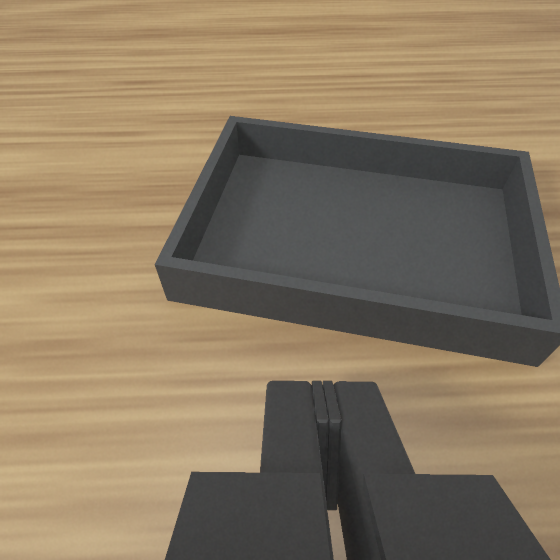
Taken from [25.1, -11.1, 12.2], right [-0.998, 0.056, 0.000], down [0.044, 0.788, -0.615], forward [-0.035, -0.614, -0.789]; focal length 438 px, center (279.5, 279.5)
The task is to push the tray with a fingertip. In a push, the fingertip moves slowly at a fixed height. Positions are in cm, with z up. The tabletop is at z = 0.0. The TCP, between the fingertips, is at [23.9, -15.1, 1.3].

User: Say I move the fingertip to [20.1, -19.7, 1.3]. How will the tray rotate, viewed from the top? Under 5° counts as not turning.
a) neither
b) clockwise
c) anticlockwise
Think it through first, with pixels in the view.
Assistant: The push goes from [320, 420] to [421, 271].
In the view, it goes mostly up.
The center of mass is at [357, 228]. Projected to the push's height, it's at [360, 215].
The push's line passes right of the center of mass.
Pushing up, right of the center of mass, turns it counterclockwise.
Answer: c

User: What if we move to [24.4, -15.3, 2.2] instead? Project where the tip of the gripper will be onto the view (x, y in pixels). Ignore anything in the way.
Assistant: [301, 397]
